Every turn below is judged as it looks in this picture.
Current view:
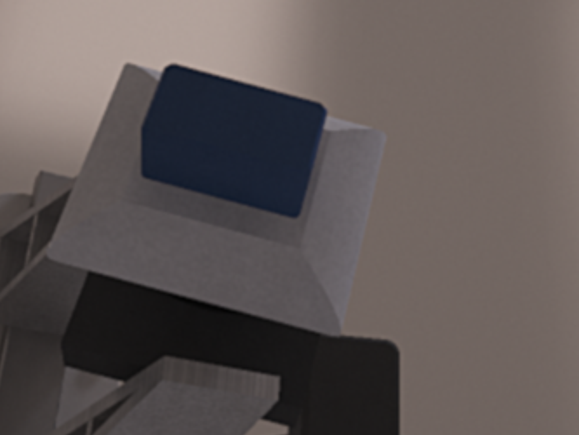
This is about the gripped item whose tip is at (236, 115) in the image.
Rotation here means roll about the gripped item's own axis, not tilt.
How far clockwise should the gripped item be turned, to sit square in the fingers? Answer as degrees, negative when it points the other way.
-11
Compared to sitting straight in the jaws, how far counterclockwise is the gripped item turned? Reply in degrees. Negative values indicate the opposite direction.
-11
